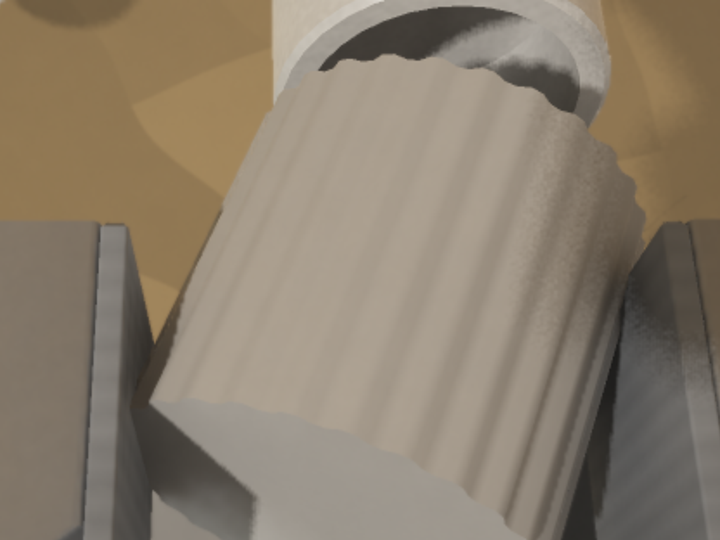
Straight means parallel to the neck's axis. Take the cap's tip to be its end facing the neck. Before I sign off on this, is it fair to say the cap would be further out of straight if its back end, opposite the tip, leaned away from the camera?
No
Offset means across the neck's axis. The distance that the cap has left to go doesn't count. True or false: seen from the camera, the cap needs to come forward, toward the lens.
True
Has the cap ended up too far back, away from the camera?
Yes
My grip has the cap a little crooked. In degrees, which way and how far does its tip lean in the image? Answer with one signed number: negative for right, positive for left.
-21°
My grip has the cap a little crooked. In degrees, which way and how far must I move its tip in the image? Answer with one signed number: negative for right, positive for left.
21°
